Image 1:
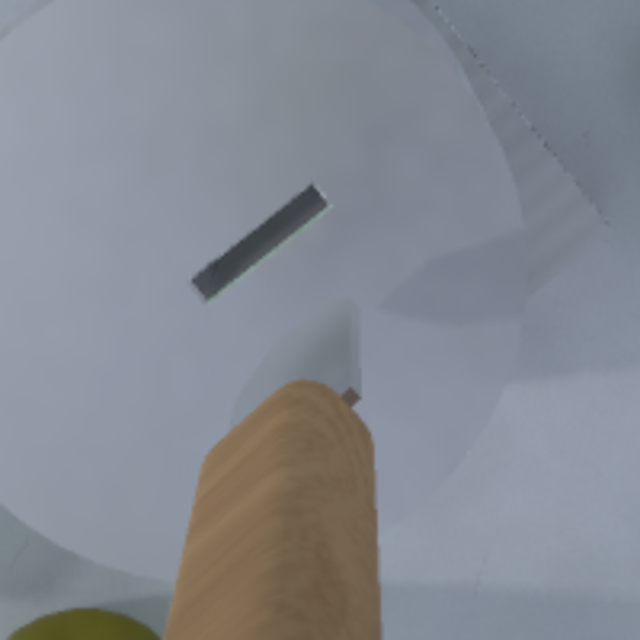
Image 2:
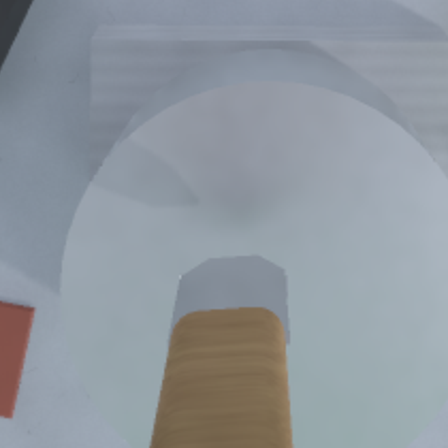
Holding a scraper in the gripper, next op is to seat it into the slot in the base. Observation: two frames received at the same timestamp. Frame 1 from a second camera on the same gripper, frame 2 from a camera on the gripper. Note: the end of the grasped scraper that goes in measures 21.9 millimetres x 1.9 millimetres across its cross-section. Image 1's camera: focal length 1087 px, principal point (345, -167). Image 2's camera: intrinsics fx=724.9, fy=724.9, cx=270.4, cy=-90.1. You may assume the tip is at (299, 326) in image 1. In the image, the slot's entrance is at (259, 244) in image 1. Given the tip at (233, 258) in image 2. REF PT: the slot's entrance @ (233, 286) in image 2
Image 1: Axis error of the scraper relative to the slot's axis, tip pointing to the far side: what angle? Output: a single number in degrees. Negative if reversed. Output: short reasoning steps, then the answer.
Tip at (299, 326)
50 mm back along its center line: (277, 567)
If it were straight, that would be at (283, 561)
The difference has a component of 6.5 px to the far side
At about 9.72 px/mm, that's 6.5 / 9.72 = 0.7 mm
Its tail end leans asin(0.7 / 50) = 1° that way, so its tip points to the near side
=> -1

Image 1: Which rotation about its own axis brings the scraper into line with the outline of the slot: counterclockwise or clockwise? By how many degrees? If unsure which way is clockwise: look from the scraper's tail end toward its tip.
4 deg clockwise

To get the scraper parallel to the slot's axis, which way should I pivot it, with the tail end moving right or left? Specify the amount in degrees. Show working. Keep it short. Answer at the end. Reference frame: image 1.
Tip at (299, 326)
50 mm back along its center line: (277, 567)
If it were straight, that would be at (283, 561)
The difference has a component of 5.4 px left
At about 9.87 px/mm, that's 5.4 / 9.87 = 0.5 mm
Its tail end leans asin(0.5 / 50) = 1° that way, so its tip points right
=> 1 deg right

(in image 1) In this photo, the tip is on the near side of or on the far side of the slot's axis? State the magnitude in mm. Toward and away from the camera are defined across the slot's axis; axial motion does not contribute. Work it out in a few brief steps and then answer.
Image 1: tip at (299, 326), slot at (259, 244)
Image 2: tip at (233, 258), slot at (233, 286)
Let g be the gap along the axis, d the offset away from image 1's camera, and s the offset to the right in image 1
s ≈ 7.3 mm
In image 1 it looks 10.3 mm out along the axis: 0.38 g + 0.92 d - 0.05 s = 10.3
In image 2 it looks -5.3 mm out along the axis: 0.47 g - 0.67 d - 0.57 s = -5.3
Solving: g = 8.9 mm, d = 7.9 mm
=> 7.9 mm to the far side

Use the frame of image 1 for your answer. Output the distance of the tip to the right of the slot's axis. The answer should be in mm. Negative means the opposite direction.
7.3

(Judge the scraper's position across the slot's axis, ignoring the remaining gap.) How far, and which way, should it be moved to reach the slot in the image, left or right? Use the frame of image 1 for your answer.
7.3 mm left

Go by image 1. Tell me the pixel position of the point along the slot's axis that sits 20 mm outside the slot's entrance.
(249, 302)

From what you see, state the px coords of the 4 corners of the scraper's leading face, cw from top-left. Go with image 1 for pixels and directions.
(270, 348), (324, 300), (328, 304), (274, 353)

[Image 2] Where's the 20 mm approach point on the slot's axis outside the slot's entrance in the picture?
(229, 337)

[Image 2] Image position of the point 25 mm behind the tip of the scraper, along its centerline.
(230, 324)

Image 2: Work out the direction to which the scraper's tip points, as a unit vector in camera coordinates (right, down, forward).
[-0.02, -0.01, 1.00]

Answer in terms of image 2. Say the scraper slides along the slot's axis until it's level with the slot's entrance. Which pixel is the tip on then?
(235, 240)

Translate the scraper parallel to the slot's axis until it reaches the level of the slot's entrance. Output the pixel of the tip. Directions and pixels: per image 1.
(301, 299)
